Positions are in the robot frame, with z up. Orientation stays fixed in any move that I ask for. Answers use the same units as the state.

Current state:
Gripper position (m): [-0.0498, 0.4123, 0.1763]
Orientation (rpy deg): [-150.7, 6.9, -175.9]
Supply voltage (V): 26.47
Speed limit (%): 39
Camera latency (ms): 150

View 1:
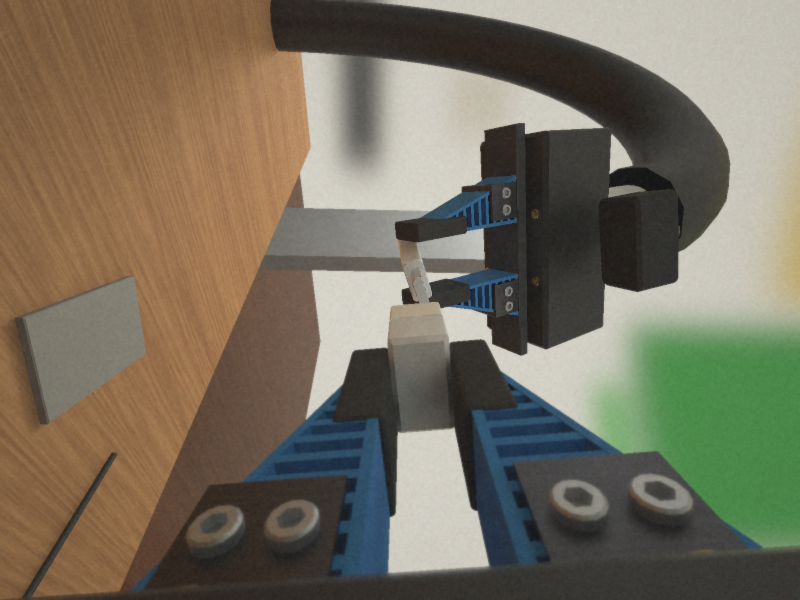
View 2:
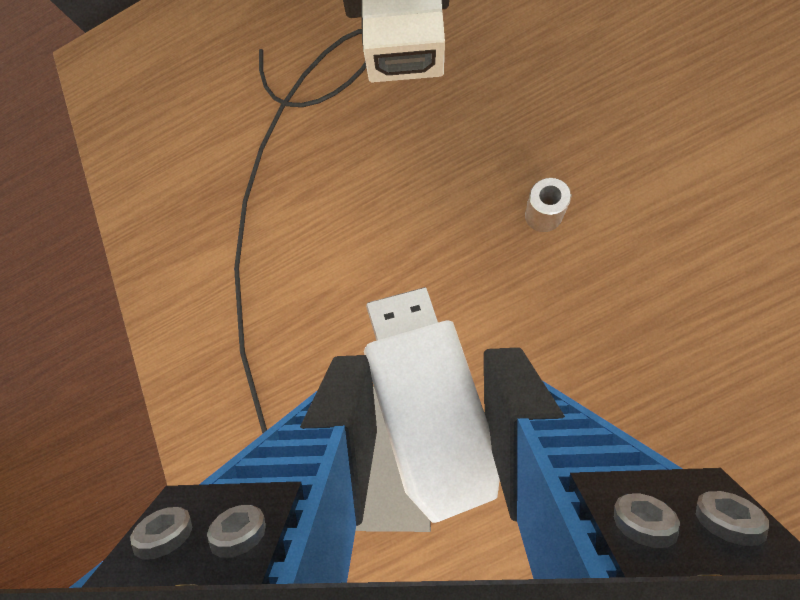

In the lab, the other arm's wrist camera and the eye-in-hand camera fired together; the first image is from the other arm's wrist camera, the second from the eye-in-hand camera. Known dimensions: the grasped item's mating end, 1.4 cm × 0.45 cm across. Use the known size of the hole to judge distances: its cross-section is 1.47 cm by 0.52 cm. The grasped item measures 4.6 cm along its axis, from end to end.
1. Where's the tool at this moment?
[-0.0498, 0.4123, 0.1763]

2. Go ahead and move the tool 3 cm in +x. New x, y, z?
[-0.0198, 0.4123, 0.1763]
